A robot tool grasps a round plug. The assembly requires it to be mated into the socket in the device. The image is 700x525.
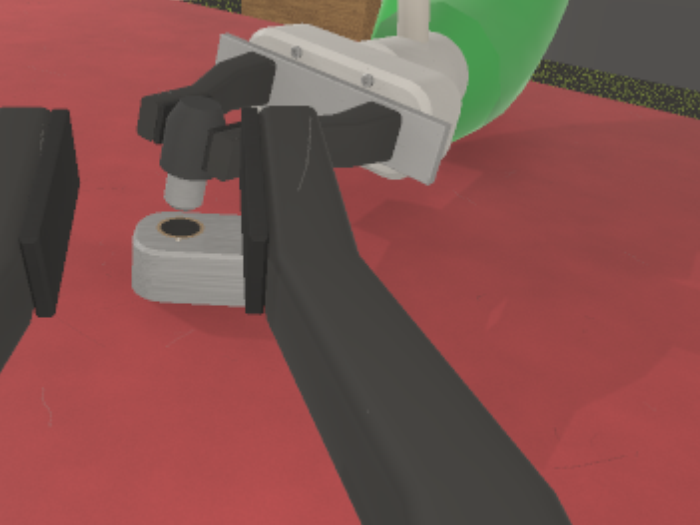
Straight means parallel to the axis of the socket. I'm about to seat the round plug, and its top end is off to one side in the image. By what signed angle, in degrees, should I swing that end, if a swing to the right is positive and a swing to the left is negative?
-8°
